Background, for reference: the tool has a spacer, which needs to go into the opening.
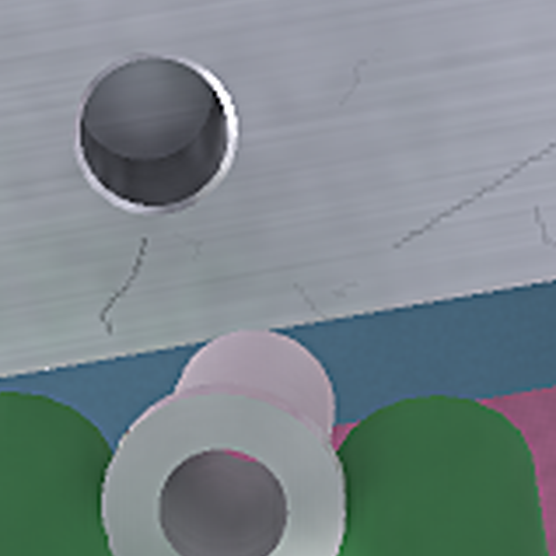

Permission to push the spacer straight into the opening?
No. Tilt the spacer's tail end 10 deg to the right, pivoting on its leading end. Shift the spacer 0.43 cm to the left and 1.05 cm toward the top of the picture. Then guide it straight in.
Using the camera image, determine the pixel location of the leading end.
(255, 407)
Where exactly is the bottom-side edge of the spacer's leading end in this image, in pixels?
(255, 482)
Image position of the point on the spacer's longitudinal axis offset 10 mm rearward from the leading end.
(239, 457)
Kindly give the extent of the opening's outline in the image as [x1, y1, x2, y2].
[80, 59, 229, 207]
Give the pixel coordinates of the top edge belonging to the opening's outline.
(153, 59)
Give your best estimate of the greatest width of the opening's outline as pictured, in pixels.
150 px
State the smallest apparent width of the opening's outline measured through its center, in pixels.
147 px
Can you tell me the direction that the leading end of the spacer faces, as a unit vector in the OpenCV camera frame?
[0.07, -0.32, 0.95]
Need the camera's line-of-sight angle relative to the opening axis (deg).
11 deg
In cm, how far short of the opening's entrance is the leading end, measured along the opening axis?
Unclear when looking along the axis: roughly 2.40 to 4.40 cm. A look from the side would help.
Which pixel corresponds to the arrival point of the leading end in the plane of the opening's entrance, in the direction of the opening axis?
(216, 276)
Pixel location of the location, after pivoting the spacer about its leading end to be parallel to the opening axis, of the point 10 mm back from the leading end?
(269, 457)
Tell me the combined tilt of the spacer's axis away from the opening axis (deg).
10 deg
